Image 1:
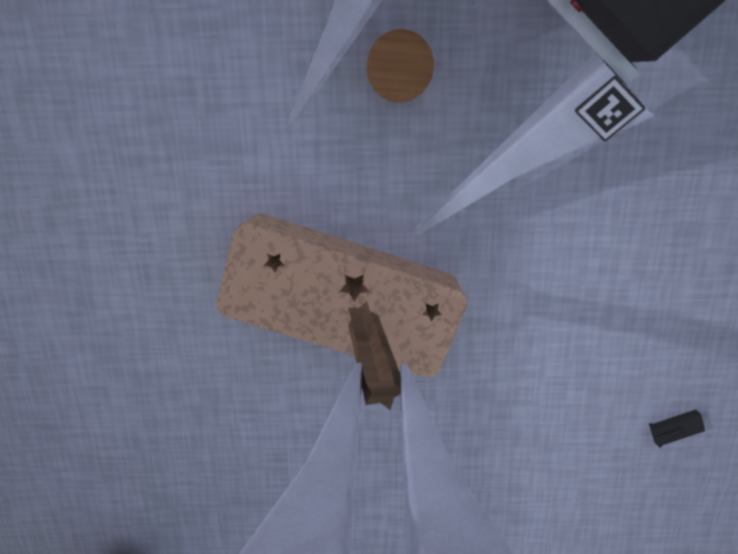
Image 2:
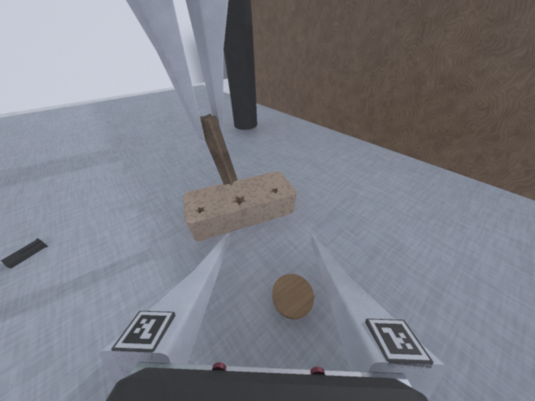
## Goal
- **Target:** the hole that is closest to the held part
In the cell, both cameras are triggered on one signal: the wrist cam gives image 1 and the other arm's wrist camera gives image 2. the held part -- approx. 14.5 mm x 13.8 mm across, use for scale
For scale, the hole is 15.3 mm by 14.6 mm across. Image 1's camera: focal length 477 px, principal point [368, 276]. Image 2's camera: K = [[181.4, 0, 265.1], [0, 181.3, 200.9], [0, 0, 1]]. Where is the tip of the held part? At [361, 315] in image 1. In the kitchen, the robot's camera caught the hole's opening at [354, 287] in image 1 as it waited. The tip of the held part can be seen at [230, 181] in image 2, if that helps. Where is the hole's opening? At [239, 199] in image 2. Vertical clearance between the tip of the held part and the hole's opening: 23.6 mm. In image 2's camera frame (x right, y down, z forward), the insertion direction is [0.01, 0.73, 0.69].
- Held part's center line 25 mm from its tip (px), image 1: [369, 340]
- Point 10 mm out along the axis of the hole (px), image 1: [353, 293]
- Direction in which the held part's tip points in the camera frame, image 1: [-0.13, -0.33, 0.93]
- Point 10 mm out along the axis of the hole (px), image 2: [238, 192]
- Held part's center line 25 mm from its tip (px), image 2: [222, 159]
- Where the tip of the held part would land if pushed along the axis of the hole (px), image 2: [233, 198]
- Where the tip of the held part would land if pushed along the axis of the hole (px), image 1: [362, 298]
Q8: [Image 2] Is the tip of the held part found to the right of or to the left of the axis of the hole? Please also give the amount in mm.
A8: Left, 6.3 mm
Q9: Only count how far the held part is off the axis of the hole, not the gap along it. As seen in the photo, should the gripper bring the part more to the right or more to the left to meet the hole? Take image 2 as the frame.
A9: It should bring it more to the right.
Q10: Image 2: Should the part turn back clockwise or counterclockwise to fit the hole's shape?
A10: clockwise
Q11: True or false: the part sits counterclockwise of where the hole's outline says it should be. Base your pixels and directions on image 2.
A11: True.
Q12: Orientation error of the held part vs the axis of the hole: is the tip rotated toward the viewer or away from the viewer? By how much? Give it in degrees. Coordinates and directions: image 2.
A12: Away, 1°
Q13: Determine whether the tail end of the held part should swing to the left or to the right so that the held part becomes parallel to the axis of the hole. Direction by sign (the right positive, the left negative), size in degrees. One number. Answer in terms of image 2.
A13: 8
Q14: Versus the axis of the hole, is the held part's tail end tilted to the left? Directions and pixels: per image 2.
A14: Yes
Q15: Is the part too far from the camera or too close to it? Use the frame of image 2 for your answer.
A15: Too far from the camera, by 3.3 mm.
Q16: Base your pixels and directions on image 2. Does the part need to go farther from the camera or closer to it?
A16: Closer to the camera, by 3.3 mm.
